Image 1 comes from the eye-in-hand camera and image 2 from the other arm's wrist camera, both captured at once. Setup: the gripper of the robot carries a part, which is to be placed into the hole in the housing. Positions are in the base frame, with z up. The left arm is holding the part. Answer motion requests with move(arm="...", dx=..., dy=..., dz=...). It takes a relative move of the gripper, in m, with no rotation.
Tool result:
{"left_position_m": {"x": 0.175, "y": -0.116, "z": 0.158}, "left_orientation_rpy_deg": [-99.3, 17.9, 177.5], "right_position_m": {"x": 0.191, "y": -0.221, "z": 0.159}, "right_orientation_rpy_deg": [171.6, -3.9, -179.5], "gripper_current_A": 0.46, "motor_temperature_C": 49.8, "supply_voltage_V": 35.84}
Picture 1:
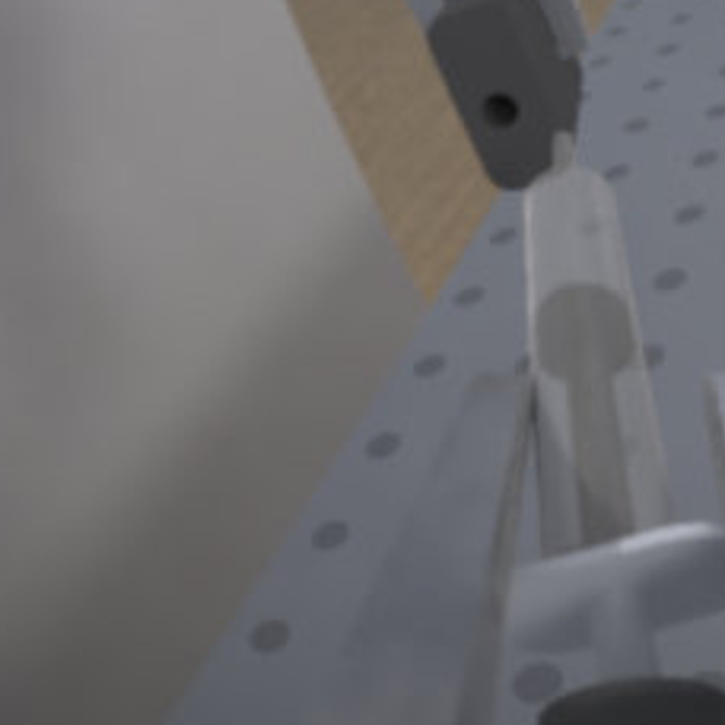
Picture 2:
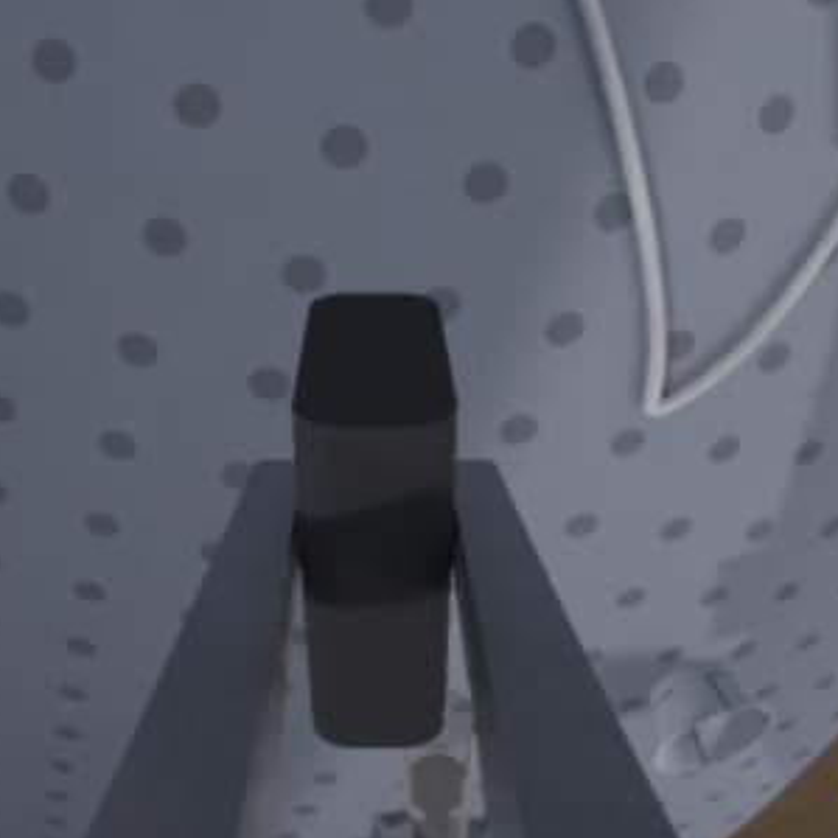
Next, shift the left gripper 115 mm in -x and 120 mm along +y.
move(arm="left", dx=-0.115, dy=0.120, dz=0.000)
